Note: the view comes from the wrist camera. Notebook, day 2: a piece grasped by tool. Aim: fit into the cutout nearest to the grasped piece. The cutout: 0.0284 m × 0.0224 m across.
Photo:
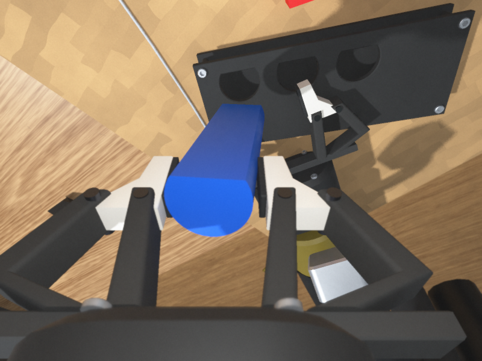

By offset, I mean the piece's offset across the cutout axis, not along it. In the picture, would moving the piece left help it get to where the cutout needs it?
Yes
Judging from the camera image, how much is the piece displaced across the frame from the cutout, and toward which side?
1 mm toward the right
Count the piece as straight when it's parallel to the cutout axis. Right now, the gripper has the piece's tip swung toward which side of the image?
Right
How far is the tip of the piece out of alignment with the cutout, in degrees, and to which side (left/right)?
6 degrees, right
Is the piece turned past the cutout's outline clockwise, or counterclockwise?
clockwise
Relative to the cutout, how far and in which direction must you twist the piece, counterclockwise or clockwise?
Twist it 11° counterclockwise.
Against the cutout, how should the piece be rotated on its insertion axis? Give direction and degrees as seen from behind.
Anticlockwise 11°
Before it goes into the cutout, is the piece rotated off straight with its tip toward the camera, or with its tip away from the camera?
It's rotated with its tip away from the camera.
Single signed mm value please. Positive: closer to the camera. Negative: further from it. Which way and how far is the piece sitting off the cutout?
-4
